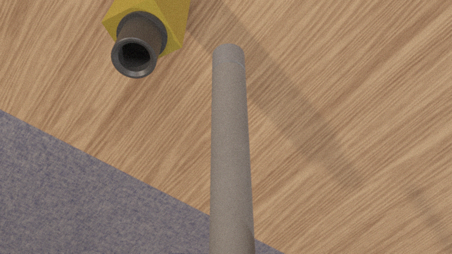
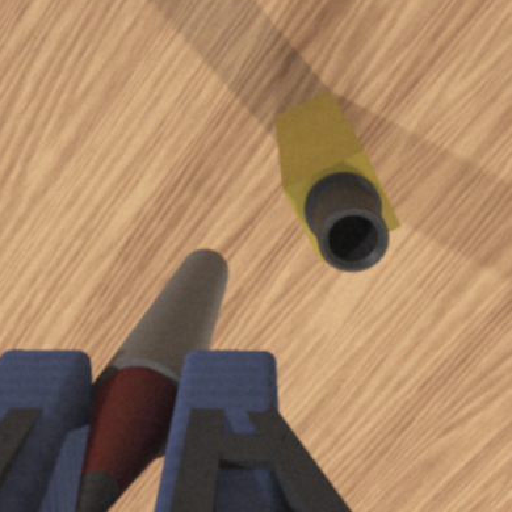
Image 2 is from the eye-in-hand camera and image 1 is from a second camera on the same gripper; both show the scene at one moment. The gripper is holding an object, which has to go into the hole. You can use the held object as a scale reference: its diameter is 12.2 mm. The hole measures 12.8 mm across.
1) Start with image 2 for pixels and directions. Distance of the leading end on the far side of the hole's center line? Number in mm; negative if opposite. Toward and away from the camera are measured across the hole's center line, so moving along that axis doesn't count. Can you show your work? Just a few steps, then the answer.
Image 2: leading end at (205,272), hole at (353,240)
Image 1: leading end at (228,54), hole at (133,59)
Let g be the gap along the axis, d the offset away from image 2's camera, and s the offset to the right in image 2
s ≈ -37.7 mm
In image 2 it looks -4.0 mm out along the axis: 0.42 g + 0.88 d + 0.24 s = -4.0
In image 1 it looks -14.7 mm out along the axis: 0.48 g - 0.78 d + 0.41 s = -14.7
Solving: g = 6.1 mm, d = 2.8 mm
Final answer: 2.8

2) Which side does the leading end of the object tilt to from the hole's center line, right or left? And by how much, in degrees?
1° left

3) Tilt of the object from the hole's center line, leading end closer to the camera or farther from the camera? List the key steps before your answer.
Leading end at (205,272)
50 mm back along its center line: (178,326)
If it were straight, that would be at (182,399)
The difference has a component of 67.5 px closer to the camera
At about 5.07 px/mm, that's 67.5 / 5.07 = 13.3 mm
Its rear end leans asin(13.3 / 50) = 15° that way, so its leading end points farther from the camera
Final answer: farther
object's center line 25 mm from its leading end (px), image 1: (229,103)
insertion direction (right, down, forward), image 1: [-0.01, -0.58, 0.81]
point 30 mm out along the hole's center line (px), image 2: (373,297)
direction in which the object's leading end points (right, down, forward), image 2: [0.02, -0.02, 1.00]
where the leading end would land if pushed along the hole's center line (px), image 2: (206,261)
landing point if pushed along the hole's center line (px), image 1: (228,47)

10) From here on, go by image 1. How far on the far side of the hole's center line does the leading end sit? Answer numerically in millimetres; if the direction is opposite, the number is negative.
-13.1

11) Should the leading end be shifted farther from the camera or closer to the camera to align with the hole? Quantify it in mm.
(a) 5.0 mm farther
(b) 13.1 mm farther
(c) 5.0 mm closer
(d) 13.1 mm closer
b
